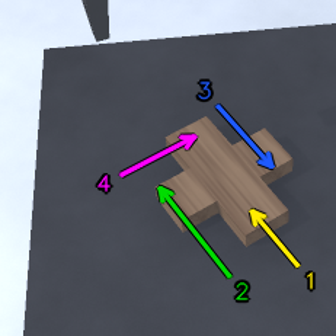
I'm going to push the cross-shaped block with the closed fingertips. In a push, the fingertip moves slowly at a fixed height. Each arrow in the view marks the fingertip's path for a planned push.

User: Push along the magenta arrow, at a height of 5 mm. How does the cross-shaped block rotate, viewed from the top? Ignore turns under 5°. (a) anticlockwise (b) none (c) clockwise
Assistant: c
